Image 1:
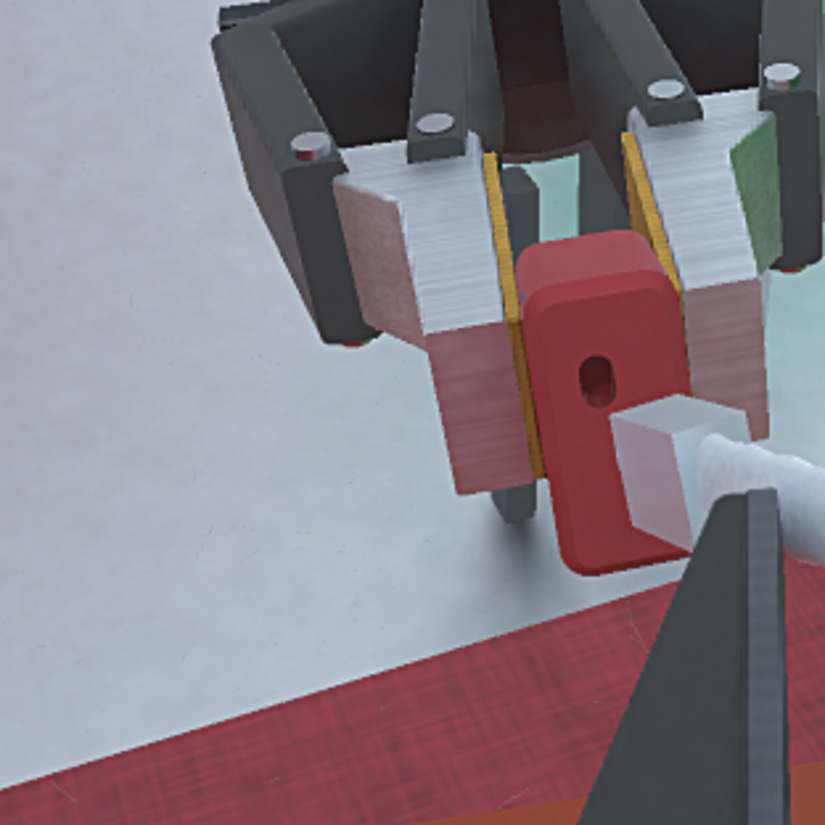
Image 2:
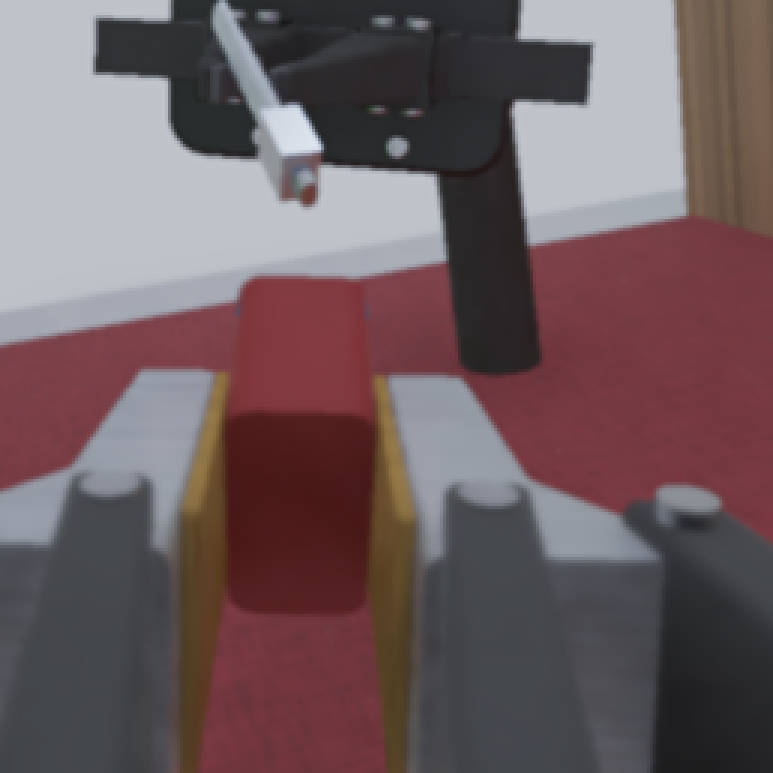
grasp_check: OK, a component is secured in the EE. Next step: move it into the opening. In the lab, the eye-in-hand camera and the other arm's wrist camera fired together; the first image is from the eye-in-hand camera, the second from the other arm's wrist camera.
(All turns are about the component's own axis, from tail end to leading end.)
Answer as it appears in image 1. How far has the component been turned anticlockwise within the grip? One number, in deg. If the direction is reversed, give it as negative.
7.7

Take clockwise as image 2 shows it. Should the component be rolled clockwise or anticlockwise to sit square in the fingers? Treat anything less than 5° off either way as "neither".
anticlockwise

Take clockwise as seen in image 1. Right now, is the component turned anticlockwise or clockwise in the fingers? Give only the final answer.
anticlockwise
